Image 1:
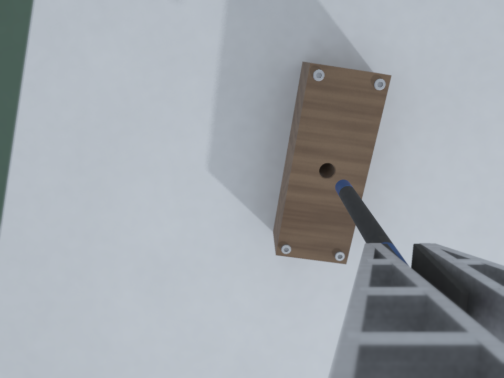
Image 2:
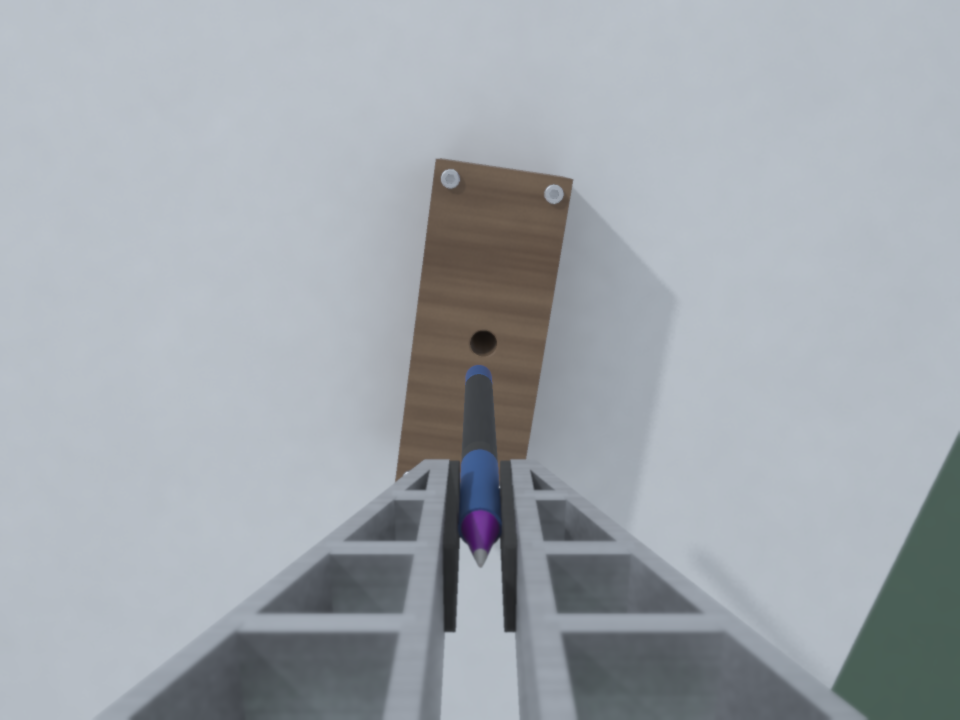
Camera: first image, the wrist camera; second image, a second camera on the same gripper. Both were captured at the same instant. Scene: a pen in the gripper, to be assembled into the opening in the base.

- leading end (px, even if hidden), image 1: x=342, y=186
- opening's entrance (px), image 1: x=327, y=170
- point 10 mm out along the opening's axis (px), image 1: x=330, y=175
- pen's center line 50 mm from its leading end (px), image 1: x=368, y=227
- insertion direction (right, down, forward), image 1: [0.00, -0.31, 0.95]
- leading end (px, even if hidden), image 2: x=478, y=376
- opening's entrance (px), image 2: x=483, y=343
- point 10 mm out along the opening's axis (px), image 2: x=483, y=350
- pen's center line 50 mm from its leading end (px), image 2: x=479, y=433
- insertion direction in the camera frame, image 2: [0.00, -0.25, 0.97]
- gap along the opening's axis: 34.7 mm
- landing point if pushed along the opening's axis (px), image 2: x=479, y=348
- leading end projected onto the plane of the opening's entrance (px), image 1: x=329, y=167
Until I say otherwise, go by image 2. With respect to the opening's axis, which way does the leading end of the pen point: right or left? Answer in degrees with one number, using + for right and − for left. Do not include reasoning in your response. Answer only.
0
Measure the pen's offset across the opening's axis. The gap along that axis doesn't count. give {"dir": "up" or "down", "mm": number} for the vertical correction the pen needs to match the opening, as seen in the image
{"dir": "up", "mm": 1.8}
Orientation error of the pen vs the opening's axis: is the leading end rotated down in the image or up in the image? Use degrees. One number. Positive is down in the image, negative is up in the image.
0
